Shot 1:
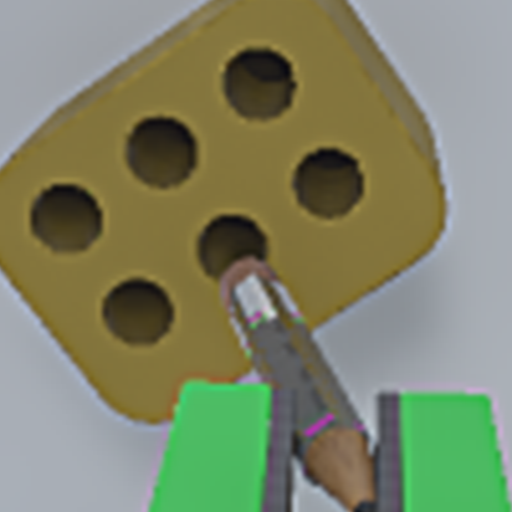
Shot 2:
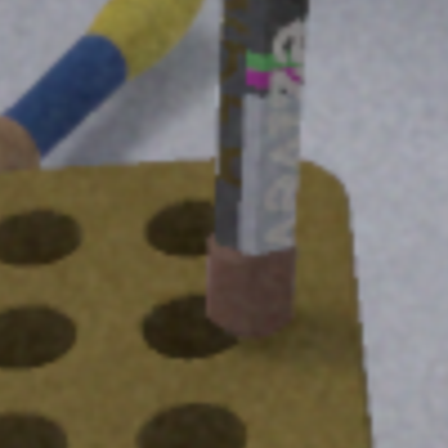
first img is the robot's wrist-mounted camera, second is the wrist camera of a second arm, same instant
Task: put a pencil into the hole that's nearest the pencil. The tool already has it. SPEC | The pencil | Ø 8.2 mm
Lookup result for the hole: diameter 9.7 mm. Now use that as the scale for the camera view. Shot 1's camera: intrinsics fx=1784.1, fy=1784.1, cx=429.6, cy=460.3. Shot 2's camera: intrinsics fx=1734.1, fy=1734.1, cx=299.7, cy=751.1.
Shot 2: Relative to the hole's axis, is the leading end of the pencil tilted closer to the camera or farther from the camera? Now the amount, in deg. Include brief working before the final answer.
Leading end at x=249, y=321
20 mm back along its center line: x=259, y=109
If it were straight, that would be at x=232, y=126
The difference has a component of 19.2 px farther from the camera
At about 6.37 px/mm, that's 19.2 / 6.37 = 3.0 mm
Its tail end leans asin(3.0 / 20) = 9° that way, so its leading end points closer to the camera
Answer: 9° closer
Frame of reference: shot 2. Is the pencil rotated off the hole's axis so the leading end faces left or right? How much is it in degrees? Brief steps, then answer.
Leading end at x=249, y=321
20 mm back along its center line: x=259, y=109
If it were straight, that would be at x=232, y=126
The difference has a component of 28.5 px right
At about 11.75 px/mm, that's 28.5 / 11.75 = 2.4 mm
Its tail end leans asin(2.4 / 20) = 7° that way, so its leading end points left
Answer: 7° left
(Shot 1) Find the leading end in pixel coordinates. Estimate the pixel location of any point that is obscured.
x=248, y=286
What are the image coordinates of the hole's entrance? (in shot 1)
x=232, y=249
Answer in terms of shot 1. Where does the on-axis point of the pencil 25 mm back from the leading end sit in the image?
x=276, y=339
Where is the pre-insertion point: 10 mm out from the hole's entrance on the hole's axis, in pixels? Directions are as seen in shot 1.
x=227, y=268
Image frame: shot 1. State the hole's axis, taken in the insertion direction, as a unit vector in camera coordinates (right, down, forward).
[-0.04, -0.35, 0.93]
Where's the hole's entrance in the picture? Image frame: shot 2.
x=193, y=324
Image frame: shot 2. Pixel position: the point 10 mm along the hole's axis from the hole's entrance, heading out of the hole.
x=182, y=233
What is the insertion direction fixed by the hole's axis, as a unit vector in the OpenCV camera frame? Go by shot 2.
[0.04, 0.63, 0.77]
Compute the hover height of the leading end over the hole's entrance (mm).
0.7
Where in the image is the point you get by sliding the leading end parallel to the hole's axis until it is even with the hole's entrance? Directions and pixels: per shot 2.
x=249, y=328
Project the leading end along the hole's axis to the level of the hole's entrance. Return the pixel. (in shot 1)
x=249, y=284
